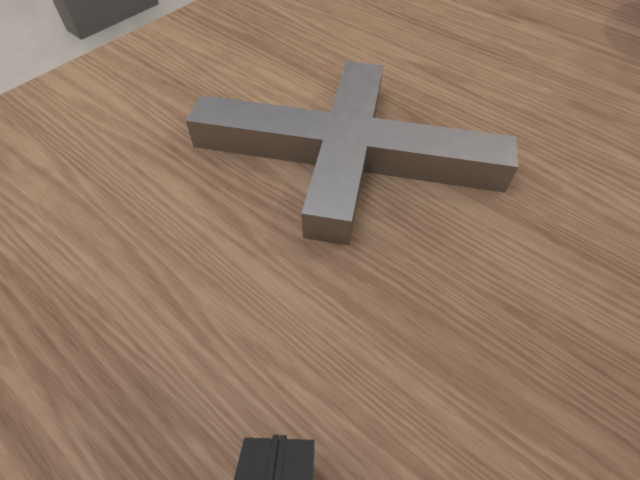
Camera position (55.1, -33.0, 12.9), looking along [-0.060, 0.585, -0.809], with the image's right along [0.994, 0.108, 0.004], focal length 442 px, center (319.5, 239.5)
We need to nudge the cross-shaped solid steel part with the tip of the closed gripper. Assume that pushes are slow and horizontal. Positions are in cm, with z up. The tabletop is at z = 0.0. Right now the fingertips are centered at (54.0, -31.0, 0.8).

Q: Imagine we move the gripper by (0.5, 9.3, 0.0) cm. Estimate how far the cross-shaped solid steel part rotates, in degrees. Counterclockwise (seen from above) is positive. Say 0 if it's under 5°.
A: 0
